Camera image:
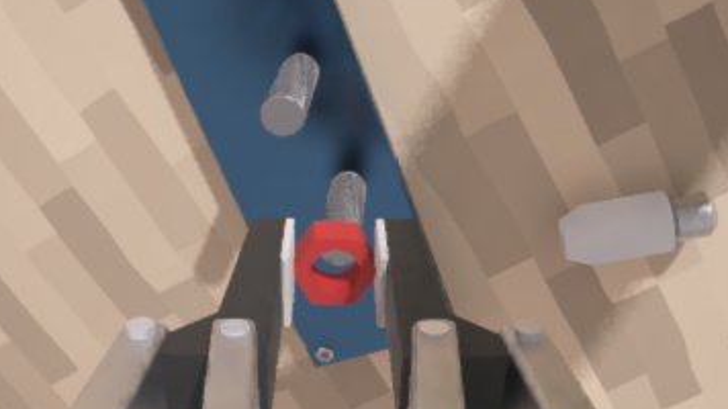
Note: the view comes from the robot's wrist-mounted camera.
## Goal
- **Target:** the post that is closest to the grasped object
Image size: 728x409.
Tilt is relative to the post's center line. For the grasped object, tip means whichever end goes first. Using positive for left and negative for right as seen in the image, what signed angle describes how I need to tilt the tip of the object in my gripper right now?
-7°
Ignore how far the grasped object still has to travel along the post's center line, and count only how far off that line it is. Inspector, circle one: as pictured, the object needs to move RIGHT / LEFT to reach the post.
Right
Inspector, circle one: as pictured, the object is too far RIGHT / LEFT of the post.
Left
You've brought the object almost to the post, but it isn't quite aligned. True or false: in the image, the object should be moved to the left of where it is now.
False
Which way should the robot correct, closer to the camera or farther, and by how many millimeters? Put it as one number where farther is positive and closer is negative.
+4.3 mm
